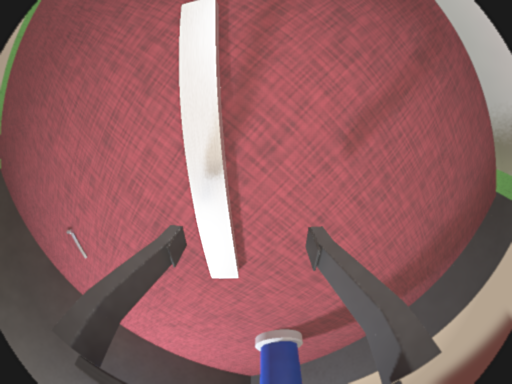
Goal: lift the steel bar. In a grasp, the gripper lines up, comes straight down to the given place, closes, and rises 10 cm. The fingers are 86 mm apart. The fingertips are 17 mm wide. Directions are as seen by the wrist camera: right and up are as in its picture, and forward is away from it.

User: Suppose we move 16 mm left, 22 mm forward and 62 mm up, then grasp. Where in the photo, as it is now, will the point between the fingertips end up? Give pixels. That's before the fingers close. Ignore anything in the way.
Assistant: (225, 153)

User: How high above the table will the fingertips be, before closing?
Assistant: 6 mm

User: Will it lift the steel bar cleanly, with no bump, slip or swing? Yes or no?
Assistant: Yes
